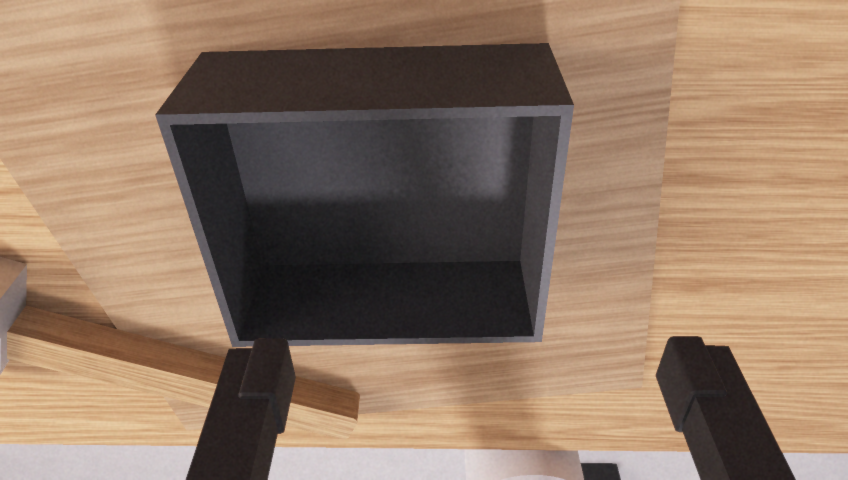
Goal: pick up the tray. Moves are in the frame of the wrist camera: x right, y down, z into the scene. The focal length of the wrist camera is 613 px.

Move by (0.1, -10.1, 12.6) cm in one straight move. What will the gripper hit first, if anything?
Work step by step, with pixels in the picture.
Path of the gripper's tip: (475, 357) to (452, 68)
Height above the table: 15.8 cm to -0.4 cm
After 10.3 cm, a finger hits the tray at (320, 121).
Answer: The tray

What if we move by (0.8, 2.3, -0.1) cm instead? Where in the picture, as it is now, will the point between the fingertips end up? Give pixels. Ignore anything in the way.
(511, 457)

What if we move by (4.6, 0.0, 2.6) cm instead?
(636, 338)

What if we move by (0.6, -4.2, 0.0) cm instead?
(503, 171)

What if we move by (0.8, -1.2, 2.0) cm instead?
(501, 295)

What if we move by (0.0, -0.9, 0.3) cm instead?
(474, 314)

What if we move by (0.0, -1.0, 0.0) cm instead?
(475, 315)

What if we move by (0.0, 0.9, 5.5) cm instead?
(461, 353)
